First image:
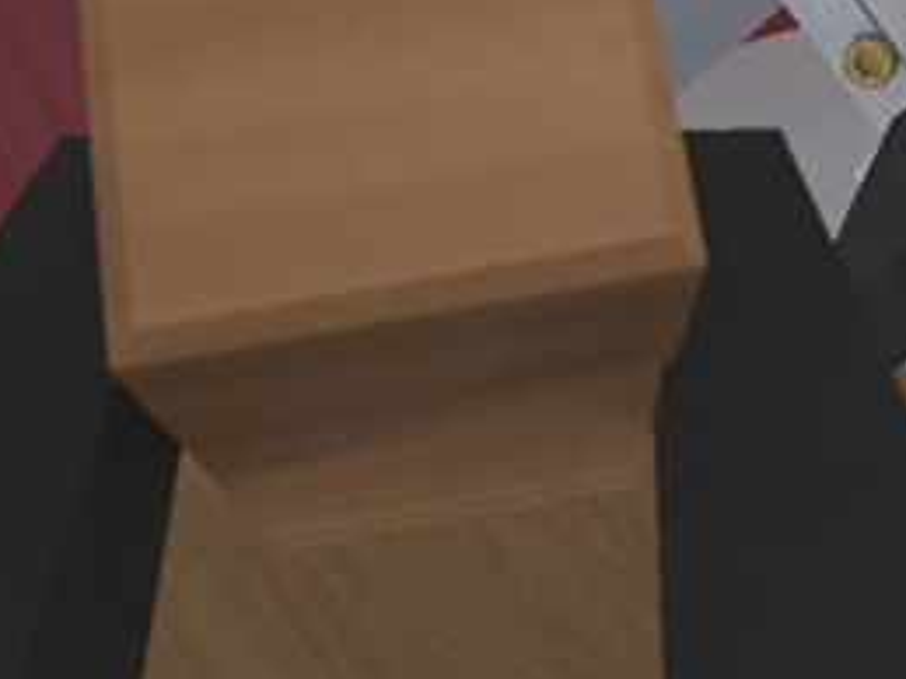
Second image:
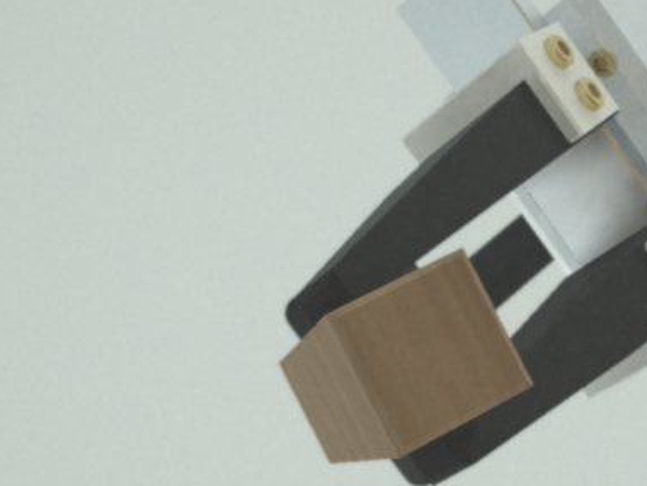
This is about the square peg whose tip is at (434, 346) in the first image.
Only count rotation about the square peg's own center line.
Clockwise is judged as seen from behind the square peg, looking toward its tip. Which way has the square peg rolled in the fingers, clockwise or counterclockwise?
counterclockwise
